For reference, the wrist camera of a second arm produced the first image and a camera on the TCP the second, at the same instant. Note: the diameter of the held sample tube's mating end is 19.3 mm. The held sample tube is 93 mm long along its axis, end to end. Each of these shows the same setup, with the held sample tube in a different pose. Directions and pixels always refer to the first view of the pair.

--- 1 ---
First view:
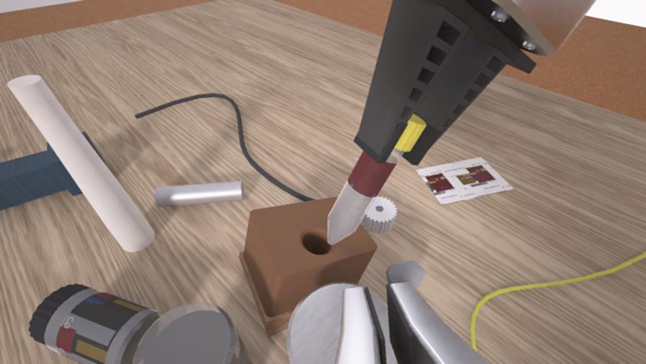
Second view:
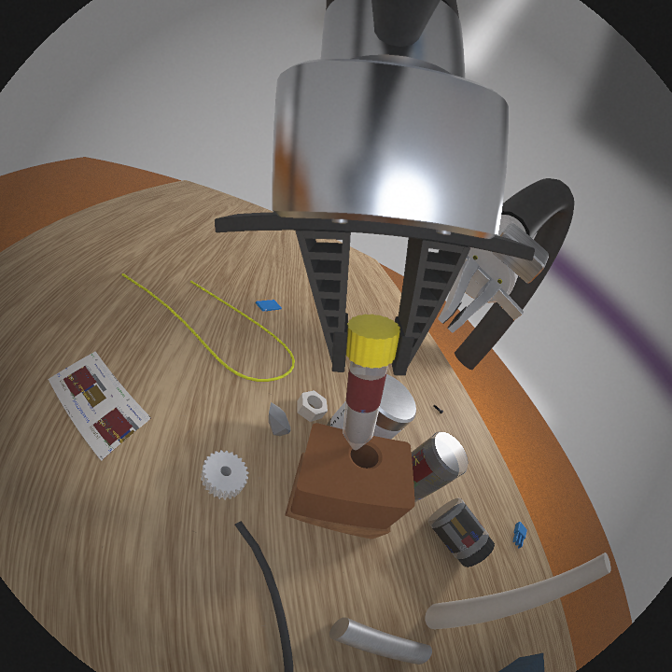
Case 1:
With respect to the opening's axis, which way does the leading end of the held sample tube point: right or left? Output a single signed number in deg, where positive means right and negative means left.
-7

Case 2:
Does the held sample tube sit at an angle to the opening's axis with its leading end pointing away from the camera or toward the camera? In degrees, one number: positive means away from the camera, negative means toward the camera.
-8

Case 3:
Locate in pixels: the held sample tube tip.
(330, 242)

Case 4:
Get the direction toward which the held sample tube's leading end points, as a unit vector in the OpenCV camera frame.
[-0.40, 0.79, 0.48]

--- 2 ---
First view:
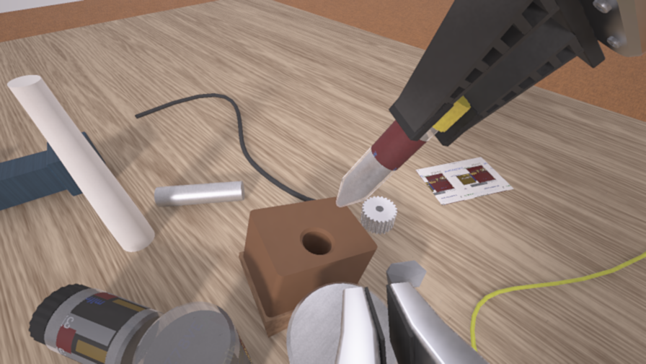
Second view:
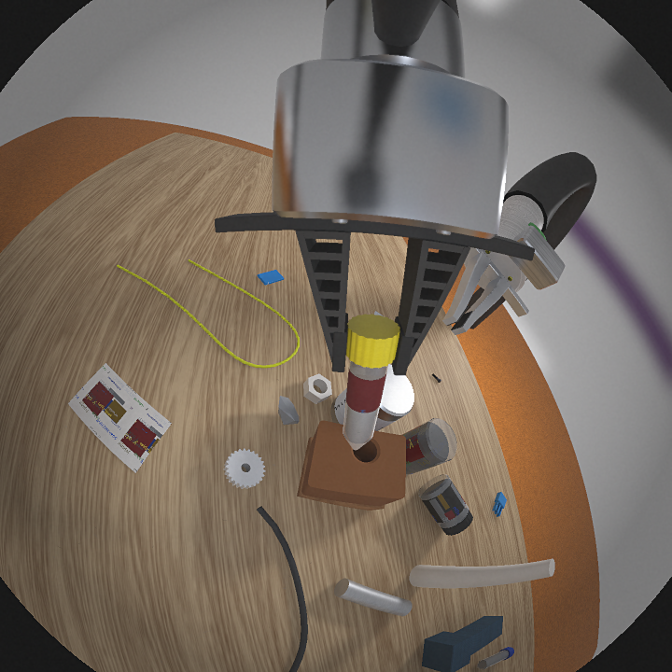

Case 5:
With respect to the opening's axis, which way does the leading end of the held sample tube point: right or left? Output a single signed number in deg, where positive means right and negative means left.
-18

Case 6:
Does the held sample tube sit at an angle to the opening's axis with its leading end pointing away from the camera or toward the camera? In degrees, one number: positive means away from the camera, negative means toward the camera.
2

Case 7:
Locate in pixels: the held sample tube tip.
(338, 204)

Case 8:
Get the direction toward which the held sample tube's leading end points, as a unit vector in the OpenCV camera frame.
[-0.53, 0.60, 0.60]
